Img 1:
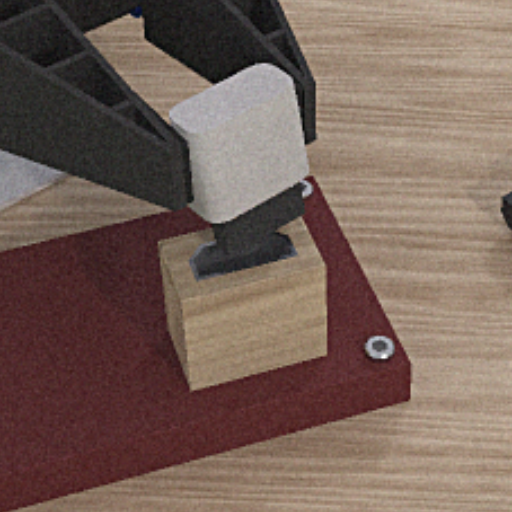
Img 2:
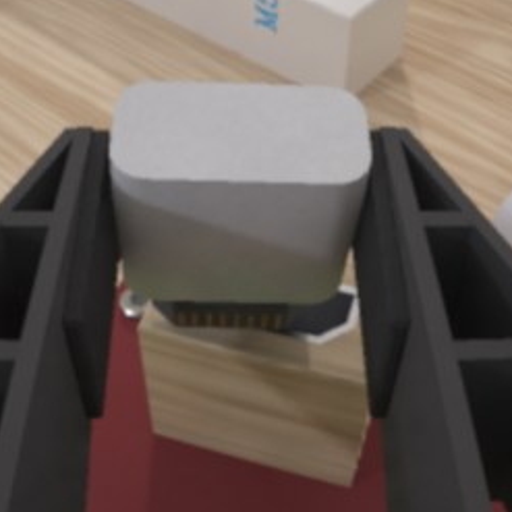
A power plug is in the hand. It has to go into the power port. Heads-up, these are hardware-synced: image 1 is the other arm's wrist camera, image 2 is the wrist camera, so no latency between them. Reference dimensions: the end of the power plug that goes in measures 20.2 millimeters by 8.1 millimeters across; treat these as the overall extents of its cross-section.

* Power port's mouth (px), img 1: [240, 252]
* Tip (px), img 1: [257, 227]
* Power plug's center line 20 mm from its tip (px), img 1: [242, 153]
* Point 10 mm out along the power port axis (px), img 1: [238, 218]
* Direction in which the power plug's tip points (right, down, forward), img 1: [0.16, 0.80, 0.58]
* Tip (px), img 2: [229, 301]
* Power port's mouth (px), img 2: [274, 300]
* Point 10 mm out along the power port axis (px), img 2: [276, 251]
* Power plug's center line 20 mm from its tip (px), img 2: [235, 212]
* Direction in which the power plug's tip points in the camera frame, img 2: [-0.04, 0.59, 0.81]
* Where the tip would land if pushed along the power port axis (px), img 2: [229, 312]
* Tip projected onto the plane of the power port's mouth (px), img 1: [257, 234]
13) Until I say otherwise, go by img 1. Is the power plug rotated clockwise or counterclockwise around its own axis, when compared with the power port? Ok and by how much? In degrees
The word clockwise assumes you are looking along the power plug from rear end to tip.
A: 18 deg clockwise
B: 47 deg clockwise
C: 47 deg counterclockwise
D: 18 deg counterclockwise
D
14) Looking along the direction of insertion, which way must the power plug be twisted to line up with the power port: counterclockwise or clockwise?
clockwise
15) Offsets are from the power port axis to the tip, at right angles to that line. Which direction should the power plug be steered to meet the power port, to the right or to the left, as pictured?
It should be steered to the left.
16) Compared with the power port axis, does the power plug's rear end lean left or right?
Left
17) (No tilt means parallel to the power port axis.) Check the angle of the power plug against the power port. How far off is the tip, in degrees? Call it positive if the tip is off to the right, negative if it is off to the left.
+6°
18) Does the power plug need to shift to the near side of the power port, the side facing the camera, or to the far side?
near
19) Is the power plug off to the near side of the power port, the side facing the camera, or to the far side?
far
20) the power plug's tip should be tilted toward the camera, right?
no
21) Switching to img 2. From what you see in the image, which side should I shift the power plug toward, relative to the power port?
The right
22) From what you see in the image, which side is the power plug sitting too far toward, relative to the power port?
The left
